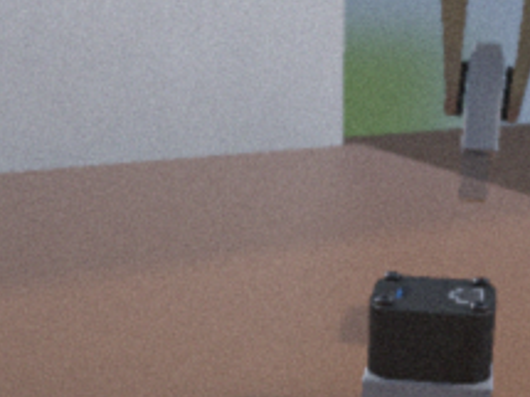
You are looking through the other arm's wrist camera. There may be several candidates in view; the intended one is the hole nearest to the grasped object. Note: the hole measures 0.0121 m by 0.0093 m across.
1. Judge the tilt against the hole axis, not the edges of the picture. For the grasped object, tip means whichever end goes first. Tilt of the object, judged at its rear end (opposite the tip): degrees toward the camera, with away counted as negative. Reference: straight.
-18°
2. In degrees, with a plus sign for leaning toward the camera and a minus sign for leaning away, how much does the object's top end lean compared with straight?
-18°
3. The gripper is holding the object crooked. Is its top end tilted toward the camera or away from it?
away
